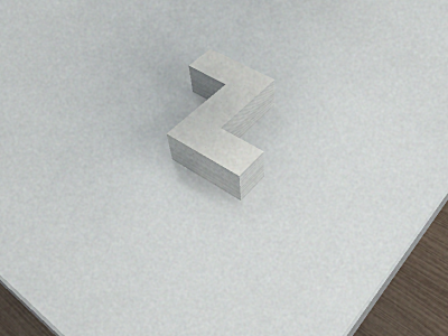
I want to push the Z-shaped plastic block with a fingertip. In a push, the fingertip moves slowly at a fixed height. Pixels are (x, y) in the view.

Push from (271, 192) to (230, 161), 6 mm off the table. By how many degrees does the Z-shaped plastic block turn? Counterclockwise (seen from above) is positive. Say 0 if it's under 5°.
-15
